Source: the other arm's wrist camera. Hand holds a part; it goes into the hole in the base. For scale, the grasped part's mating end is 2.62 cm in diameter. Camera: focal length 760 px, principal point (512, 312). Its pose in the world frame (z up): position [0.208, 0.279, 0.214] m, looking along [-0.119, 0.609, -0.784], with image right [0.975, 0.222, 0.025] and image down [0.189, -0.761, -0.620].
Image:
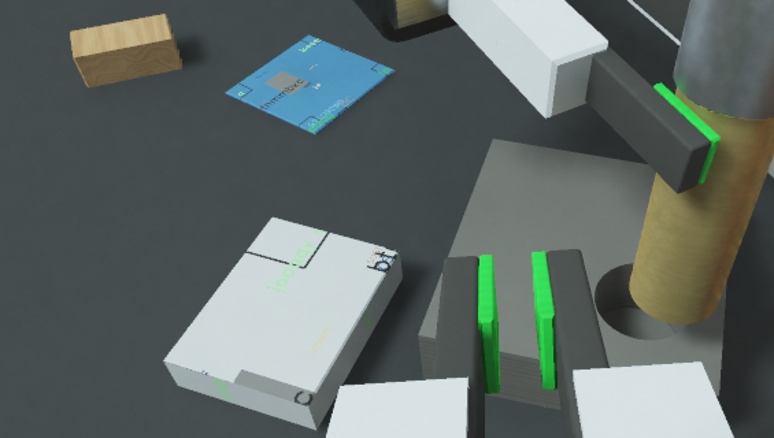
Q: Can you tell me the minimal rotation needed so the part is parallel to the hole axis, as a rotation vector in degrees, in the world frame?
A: [5, -1, 0]
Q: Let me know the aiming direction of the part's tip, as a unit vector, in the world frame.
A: [-0.02, -0.08, -1.00]
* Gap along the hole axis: 18 mm
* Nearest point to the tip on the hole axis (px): (653, 262)
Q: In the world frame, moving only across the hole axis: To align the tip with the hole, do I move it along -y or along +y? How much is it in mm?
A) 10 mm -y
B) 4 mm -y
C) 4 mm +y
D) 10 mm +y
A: D
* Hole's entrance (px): (643, 300)
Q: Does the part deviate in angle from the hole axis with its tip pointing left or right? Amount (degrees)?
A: Left, 0.4°
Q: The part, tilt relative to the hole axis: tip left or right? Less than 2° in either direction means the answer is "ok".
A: ok
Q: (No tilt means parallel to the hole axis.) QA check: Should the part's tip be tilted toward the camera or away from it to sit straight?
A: The tip should be tilted 4.7° away from the camera.
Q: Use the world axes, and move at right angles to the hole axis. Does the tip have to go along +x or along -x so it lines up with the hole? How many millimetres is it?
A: -x, 7 mm
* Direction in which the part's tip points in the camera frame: [-0.06, 0.68, 0.73]
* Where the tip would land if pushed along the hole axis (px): (662, 328)
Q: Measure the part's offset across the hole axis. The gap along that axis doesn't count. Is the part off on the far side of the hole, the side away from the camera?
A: No
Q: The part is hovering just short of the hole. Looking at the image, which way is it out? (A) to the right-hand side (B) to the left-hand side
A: A
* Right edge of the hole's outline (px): (693, 313)
